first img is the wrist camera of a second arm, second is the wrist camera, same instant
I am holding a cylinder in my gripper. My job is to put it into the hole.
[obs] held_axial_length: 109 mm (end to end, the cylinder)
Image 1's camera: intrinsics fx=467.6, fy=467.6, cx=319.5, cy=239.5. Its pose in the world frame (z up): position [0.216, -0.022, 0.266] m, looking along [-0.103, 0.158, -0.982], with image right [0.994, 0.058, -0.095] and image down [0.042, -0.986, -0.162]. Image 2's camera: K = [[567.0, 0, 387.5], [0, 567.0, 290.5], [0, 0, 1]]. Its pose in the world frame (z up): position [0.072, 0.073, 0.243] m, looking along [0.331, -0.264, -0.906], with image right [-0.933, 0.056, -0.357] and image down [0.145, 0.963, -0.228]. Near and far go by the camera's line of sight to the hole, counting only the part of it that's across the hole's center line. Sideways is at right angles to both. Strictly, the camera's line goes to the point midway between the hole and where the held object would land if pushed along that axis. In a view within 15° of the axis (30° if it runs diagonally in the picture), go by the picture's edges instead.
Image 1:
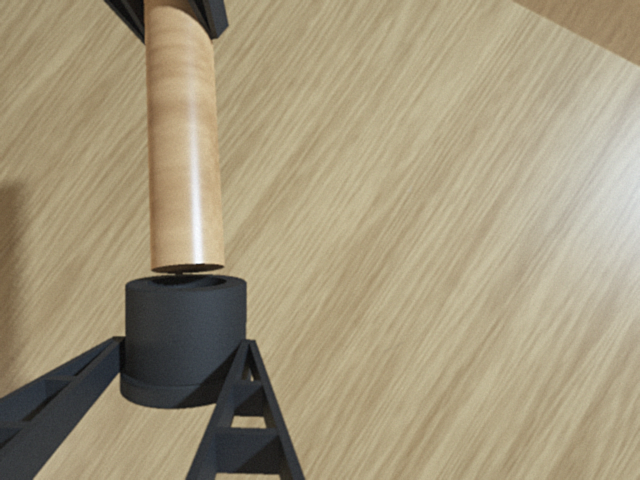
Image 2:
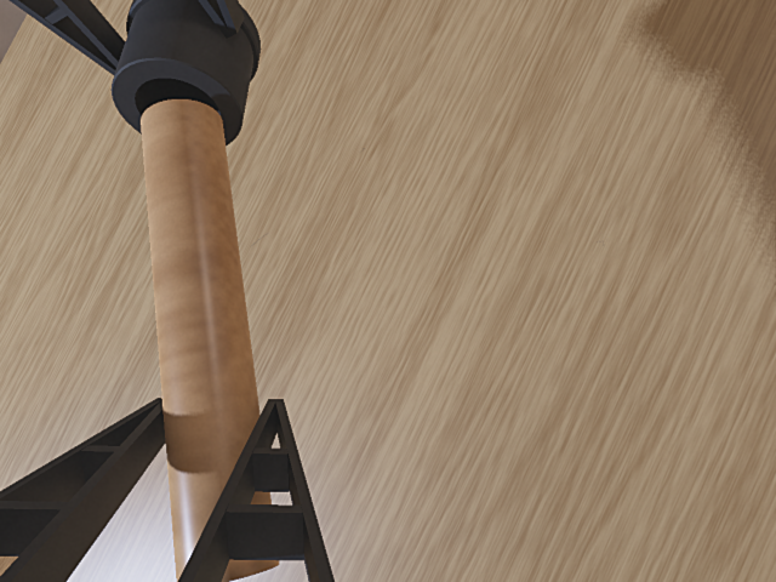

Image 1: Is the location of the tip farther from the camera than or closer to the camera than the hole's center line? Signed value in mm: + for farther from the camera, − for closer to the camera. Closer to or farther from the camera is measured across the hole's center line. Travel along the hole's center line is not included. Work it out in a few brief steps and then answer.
Image 1: tip at (188, 268), hole at (188, 281)
Image 2: tip at (182, 124), hole at (178, 110)
Let g be the gap along the axis, d the offset away from image 1's camera, and s the offset to the right in image 1
s ≈ 0.1 mm
In image 1 it looks 3.6 mm out along the axis: 0.99 g + 0.15 d = 3.6
In image 2 it looks 1.7 mm across the axis (right is positive): 0.94 d - 0.34 s = 1.7
Solving: g = 3.4 mm, d = 1.8 mm
Answer: 1.8
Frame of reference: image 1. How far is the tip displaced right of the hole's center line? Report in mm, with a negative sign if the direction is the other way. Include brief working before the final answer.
Tip at (188, 268), hole at (188, 281)
Gap along the axis ≈ 3.4 mm
Pushed straight in, it lands at (188, 280)
Its miss has a component of 0.4 px right
Scale that way ≈ 3.67 px/mm
Offset = 0.4 / 3.67 = 0.1 mm
Answer: 0.1
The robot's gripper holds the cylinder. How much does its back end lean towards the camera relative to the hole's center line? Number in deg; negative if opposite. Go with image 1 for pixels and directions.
-15
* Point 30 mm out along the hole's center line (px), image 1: (188, 174)
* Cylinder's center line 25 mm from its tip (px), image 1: (185, 184)
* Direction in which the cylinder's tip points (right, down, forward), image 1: [0.09, 0.98, -0.18]
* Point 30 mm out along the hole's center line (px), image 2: (155, 203)
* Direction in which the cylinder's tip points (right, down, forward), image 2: [-0.20, -0.93, 0.30]
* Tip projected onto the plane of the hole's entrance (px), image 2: (185, 114)
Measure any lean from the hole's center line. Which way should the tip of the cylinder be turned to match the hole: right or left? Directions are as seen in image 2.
Right
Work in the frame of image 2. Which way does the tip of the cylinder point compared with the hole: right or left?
Left
